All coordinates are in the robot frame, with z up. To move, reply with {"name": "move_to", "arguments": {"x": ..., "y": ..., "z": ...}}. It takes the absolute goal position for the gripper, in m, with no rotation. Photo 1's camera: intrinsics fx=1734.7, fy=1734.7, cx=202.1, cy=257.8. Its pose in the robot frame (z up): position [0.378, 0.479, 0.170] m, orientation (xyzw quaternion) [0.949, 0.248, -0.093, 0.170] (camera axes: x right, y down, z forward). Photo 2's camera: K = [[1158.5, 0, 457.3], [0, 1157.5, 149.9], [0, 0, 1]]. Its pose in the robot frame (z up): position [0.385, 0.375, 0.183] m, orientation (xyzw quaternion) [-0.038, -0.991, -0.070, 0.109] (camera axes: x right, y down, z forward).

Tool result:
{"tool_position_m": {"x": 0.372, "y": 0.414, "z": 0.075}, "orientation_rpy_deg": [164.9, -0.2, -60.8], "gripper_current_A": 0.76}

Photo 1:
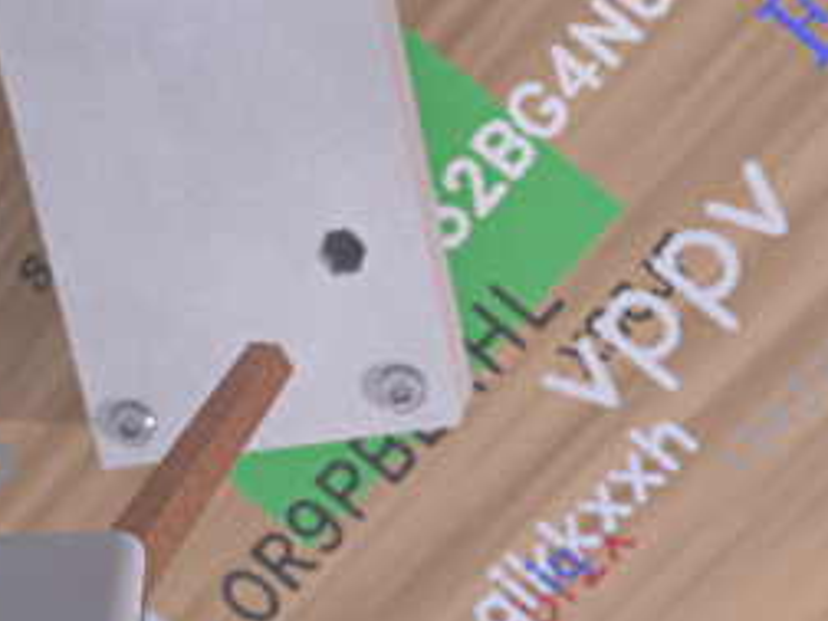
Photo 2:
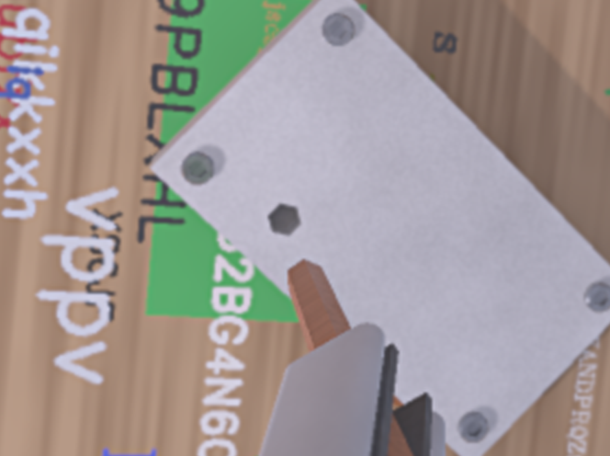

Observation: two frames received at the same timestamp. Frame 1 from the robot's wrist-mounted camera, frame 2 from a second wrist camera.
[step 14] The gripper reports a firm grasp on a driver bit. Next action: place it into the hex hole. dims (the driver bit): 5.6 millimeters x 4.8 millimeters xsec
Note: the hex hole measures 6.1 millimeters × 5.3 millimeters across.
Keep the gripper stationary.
{"name": "move_to", "arguments": {"x": 0.372, "y": 0.414, "z": 0.075}}
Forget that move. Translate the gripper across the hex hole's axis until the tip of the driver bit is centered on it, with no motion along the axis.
{"name": "move_to", "arguments": {"x": 0.372, "y": 0.413, "z": 0.075}}
